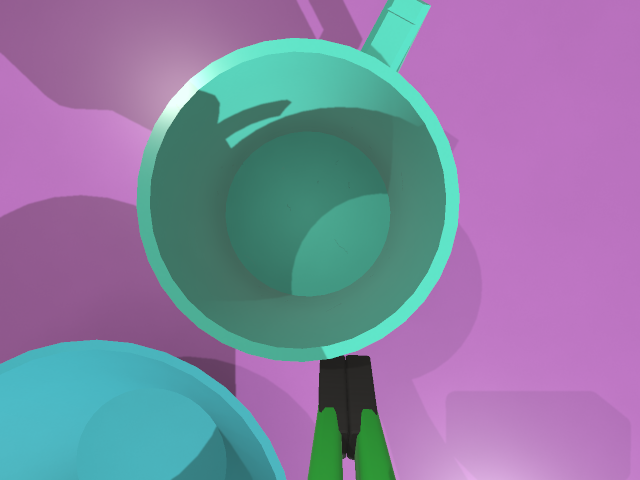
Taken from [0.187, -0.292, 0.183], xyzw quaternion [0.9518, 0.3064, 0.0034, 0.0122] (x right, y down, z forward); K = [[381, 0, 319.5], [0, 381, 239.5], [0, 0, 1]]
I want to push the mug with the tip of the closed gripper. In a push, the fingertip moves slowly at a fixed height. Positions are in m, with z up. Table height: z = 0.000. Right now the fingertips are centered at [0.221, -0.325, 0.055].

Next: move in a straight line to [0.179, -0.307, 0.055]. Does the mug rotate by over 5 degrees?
Yes.

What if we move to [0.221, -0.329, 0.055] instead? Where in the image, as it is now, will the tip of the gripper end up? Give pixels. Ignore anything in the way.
[337, 375]

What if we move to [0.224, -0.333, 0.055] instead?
[339, 390]

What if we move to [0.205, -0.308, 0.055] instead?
[336, 298]

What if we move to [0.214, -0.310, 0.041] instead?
[351, 311]
